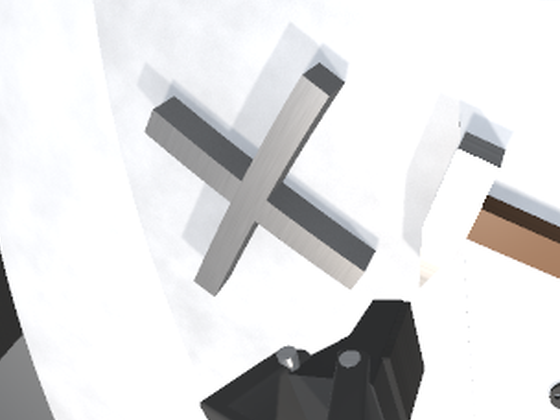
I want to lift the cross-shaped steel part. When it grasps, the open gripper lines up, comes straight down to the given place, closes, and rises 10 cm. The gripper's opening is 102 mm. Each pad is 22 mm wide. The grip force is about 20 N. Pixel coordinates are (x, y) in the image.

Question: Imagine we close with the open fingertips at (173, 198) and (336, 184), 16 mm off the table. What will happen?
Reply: It's held firmly, and lifts cleanly.
